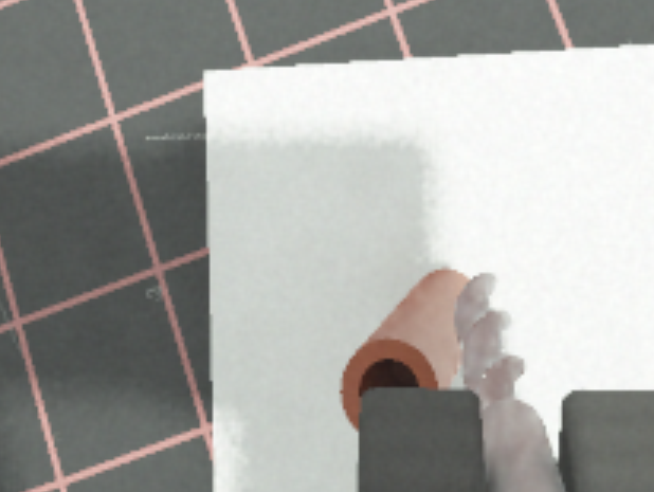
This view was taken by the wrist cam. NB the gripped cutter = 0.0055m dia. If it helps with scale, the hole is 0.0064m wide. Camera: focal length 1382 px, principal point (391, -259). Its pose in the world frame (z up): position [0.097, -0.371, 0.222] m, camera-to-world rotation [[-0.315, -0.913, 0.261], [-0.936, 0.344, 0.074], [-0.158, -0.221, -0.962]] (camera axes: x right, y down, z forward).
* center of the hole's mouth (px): (389, 391)
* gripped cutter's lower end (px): (476, 293)
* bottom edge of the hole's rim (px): (389, 425)
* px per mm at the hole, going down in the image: 10.5
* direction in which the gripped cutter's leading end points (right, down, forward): [0.00, 0.13, 0.99]
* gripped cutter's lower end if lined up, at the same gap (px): (388, 392)
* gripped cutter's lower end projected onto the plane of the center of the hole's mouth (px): (476, 292)
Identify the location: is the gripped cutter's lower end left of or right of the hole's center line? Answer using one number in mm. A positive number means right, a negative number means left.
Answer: 9.2
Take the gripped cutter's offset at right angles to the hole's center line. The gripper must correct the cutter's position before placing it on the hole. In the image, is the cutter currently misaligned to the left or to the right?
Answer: To the right
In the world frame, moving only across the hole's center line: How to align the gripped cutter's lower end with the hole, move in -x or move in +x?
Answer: -x
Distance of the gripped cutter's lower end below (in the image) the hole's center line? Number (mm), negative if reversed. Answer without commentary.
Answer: -9.8
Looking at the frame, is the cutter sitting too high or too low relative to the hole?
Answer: Too high
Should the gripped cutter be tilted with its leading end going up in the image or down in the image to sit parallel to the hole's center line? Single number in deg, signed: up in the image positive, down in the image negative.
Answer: -5.3
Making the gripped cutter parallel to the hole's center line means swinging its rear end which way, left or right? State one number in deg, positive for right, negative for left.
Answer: -9.1
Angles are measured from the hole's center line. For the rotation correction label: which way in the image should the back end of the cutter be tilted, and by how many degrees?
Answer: Left, 9.1°
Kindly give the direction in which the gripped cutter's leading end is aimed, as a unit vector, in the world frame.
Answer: [0.14, 0.12, -0.98]
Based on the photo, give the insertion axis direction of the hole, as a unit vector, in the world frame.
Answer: [0.00, 0.00, -1.00]
